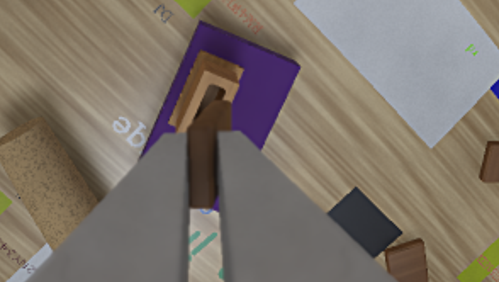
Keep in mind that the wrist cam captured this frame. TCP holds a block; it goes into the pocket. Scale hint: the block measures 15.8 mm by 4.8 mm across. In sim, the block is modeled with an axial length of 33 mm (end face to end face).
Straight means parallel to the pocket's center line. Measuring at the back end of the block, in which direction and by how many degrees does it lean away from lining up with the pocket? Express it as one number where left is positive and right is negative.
+9°
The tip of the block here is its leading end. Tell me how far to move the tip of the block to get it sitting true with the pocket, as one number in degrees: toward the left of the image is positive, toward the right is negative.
9°
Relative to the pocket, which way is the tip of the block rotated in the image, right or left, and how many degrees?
Right, 9 degrees
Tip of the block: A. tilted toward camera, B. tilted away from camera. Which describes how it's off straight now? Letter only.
B
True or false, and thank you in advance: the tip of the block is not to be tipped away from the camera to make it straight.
True
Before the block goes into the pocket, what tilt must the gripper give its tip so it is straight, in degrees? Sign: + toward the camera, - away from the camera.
+9°
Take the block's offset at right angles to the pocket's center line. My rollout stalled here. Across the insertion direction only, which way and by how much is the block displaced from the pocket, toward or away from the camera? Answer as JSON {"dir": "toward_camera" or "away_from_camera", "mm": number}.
{"dir": "toward_camera", "mm": 5.4}
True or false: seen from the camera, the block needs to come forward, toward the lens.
False
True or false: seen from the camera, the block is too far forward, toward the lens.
True
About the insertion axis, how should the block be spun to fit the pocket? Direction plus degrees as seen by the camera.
CW 25°
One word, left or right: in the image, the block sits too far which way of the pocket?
right
